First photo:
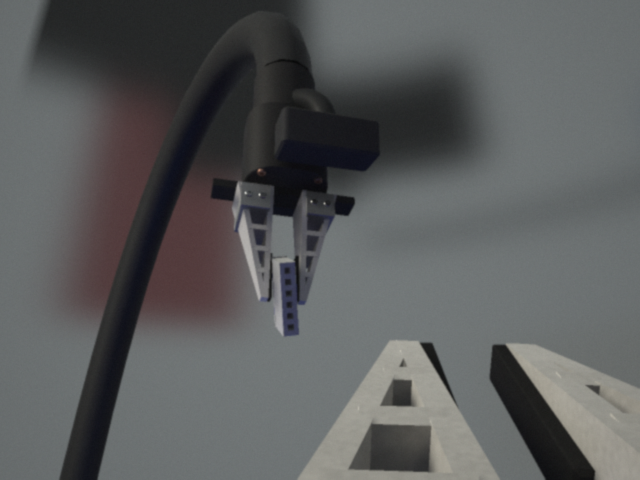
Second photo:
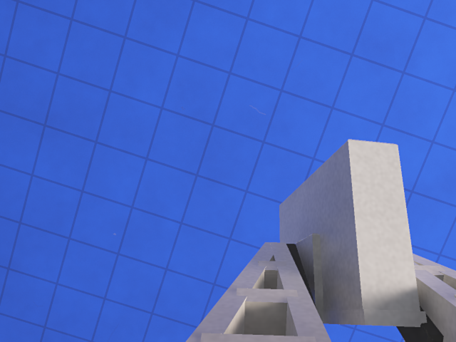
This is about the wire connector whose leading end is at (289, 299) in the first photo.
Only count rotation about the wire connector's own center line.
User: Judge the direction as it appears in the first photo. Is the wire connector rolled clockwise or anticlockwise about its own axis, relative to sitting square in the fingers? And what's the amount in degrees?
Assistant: anticlockwise, 10 degrees
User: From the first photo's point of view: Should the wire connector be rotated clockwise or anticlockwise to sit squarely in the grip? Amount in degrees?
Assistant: clockwise, 10 degrees
